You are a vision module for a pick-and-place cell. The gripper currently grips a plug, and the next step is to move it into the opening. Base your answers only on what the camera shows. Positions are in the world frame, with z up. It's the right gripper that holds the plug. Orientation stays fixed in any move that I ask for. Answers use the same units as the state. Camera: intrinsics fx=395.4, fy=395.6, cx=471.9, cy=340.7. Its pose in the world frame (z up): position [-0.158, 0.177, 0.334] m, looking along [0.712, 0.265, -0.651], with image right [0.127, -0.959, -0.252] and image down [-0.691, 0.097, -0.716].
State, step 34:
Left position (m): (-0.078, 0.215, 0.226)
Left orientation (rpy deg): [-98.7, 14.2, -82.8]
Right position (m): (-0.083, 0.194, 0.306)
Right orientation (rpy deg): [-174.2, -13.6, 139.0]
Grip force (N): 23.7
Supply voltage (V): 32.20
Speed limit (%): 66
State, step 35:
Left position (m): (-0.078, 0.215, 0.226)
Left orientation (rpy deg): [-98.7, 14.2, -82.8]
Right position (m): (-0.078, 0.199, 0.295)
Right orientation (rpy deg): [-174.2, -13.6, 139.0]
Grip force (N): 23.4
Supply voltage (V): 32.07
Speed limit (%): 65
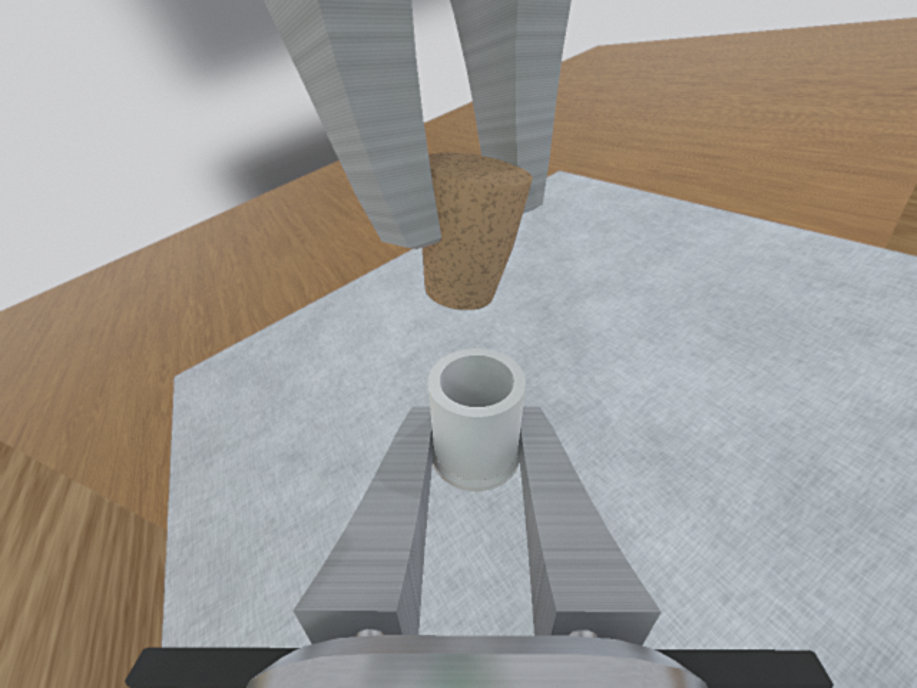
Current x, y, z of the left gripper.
(-0.078, 0.215, 0.226)
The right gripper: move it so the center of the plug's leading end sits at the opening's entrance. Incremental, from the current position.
(-0.002, 0.003, -0.030)
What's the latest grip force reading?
23.4 N
